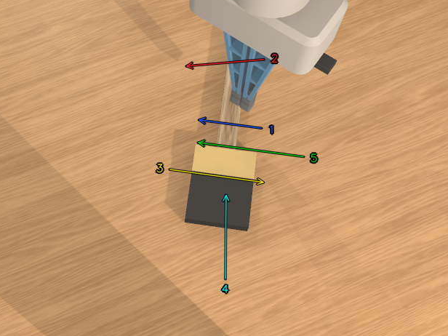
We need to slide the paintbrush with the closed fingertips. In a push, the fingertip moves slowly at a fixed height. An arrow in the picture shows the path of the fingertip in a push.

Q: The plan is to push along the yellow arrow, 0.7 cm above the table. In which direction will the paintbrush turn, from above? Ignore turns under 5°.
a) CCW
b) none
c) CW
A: a

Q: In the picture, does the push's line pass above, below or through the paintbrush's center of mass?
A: Below it

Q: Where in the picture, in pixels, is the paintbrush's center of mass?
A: [225, 148]

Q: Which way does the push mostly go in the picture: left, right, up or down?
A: right

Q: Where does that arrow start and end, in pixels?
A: From [169, 169] to [263, 182]
